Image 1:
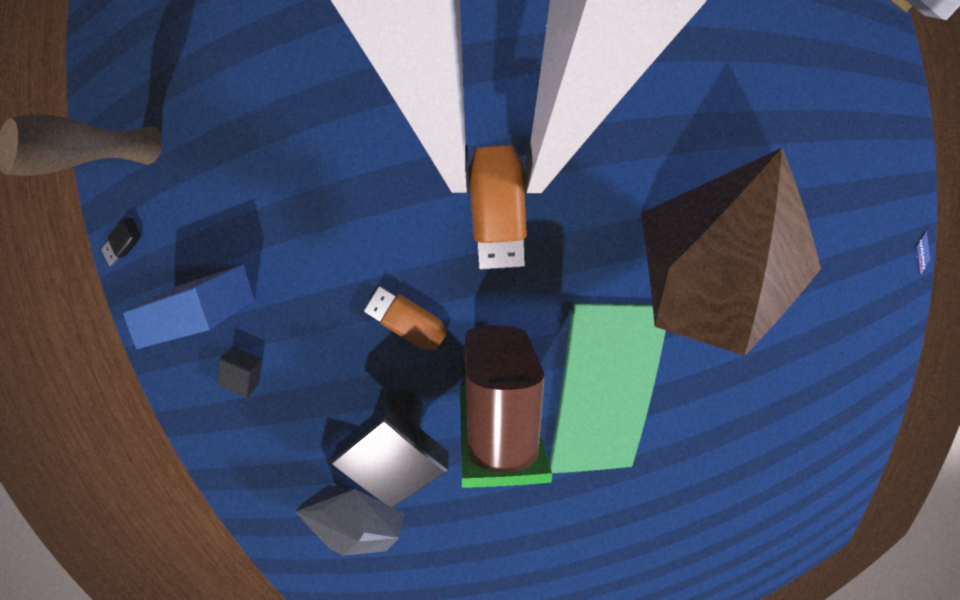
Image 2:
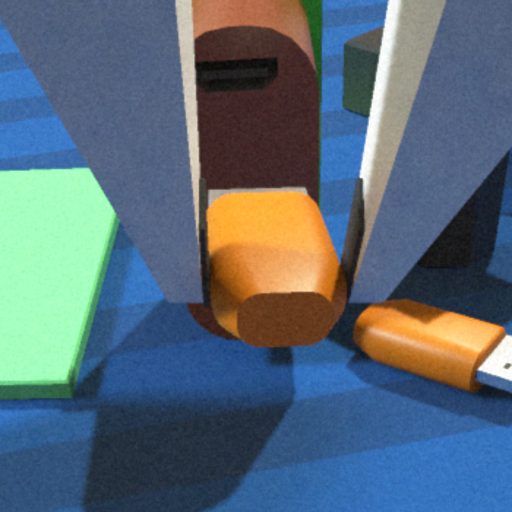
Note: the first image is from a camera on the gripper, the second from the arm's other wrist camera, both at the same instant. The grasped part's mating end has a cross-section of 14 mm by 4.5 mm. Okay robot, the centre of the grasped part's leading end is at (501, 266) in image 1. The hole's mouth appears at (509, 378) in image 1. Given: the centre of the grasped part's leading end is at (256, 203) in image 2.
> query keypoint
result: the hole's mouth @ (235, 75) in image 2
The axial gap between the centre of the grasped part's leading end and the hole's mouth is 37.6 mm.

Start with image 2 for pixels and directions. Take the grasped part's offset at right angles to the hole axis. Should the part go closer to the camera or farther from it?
Closer
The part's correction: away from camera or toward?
Toward the camera.
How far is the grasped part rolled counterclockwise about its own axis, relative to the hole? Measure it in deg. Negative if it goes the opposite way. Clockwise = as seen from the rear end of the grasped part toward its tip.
-3.1
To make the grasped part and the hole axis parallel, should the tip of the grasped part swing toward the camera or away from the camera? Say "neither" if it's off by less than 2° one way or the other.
Toward
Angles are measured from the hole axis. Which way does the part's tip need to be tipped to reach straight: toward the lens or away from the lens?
Toward the lens, by 5.8°.
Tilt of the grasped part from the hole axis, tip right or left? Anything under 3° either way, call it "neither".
Left
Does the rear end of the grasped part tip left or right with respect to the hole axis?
Right
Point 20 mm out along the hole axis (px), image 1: (511, 323)
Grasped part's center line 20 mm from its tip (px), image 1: (498, 203)
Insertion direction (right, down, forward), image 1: [0.00, 0.96, 0.29]
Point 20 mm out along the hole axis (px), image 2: (235, 122)
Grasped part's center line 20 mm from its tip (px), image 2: (269, 258)
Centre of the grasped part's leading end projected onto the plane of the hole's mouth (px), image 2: (252, 103)
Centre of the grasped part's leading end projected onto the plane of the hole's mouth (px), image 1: (500, 372)
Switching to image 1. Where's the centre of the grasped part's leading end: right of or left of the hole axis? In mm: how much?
3.3 mm left
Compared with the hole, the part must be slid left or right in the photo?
Right
